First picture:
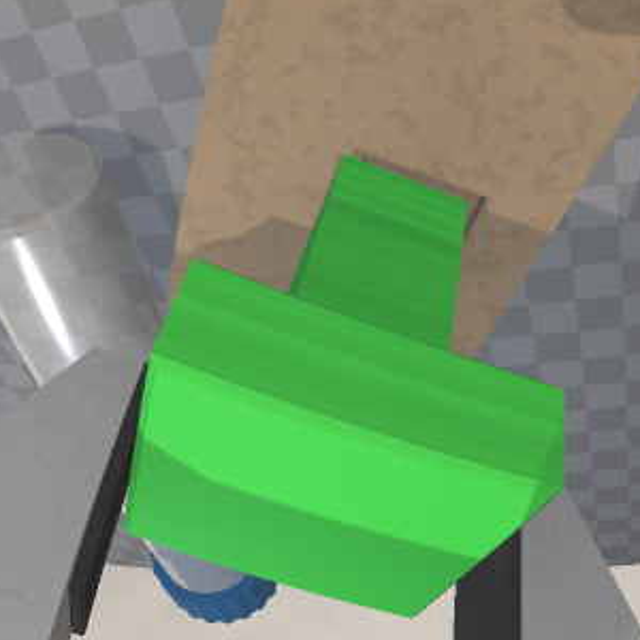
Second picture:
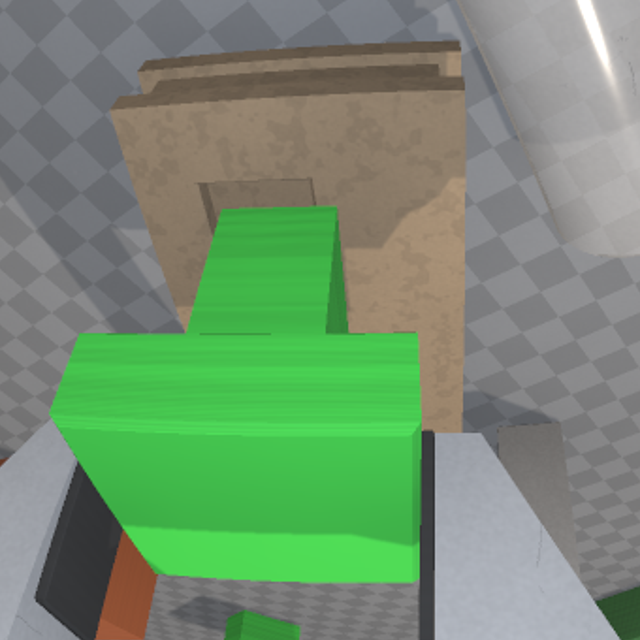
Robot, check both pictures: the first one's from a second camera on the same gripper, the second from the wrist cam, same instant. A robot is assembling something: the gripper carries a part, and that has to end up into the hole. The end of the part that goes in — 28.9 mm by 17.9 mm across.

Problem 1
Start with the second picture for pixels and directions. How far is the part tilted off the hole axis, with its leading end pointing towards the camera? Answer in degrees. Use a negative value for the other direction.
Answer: -1
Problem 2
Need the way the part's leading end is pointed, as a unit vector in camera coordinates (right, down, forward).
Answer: [-0.01, -0.64, 0.77]
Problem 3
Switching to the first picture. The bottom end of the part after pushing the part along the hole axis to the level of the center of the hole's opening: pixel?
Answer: (374, 233)
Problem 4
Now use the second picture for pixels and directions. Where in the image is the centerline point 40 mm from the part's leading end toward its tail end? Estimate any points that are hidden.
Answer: (260, 489)
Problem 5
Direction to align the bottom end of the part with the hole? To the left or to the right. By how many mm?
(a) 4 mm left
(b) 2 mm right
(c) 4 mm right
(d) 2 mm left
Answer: a
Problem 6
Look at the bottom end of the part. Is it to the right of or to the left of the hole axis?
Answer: right
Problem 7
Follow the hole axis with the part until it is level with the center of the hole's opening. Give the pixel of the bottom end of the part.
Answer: (292, 263)
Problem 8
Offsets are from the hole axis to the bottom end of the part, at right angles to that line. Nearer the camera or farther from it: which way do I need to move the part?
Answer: Nearer the camera.
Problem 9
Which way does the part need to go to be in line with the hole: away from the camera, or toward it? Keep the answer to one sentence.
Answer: It needs to go toward the camera.
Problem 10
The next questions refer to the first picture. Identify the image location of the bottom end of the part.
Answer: (371, 249)
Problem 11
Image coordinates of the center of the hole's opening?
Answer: (395, 250)
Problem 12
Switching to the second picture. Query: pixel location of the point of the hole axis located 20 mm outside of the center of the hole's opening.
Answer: (245, 343)
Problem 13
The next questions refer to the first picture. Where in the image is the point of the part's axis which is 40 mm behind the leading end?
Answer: (315, 488)
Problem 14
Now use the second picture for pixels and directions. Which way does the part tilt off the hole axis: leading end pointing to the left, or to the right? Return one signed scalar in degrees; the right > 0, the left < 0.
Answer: -2
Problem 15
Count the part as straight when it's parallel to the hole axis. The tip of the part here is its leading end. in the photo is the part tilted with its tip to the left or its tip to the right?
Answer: left
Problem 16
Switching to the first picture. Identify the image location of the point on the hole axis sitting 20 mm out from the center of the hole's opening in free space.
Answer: (380, 353)
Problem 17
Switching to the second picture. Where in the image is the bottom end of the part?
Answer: (289, 277)
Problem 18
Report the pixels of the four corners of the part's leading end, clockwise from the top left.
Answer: (221, 208), (337, 205), (349, 336), (250, 336)
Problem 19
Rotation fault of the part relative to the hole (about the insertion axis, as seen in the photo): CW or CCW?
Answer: CW
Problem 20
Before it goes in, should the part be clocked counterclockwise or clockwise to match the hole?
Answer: counterclockwise
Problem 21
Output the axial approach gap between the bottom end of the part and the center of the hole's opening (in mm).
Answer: 3 mm
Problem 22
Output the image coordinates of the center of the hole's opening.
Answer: (267, 254)
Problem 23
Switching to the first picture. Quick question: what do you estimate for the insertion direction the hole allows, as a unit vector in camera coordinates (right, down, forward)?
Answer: [0.03, -0.65, 0.76]
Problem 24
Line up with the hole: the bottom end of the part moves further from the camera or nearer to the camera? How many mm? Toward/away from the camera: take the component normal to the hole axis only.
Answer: further, 3 mm
